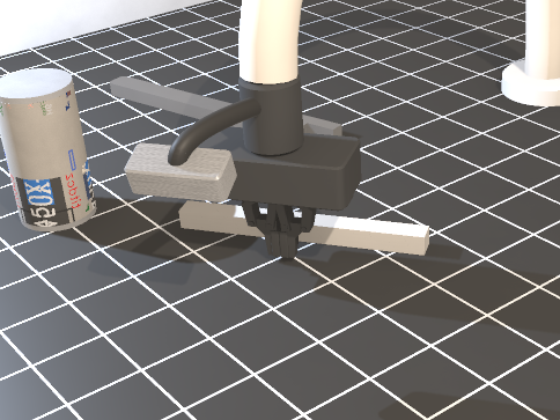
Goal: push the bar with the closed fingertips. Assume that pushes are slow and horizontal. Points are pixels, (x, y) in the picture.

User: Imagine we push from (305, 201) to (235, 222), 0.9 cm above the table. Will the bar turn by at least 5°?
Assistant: Yes.
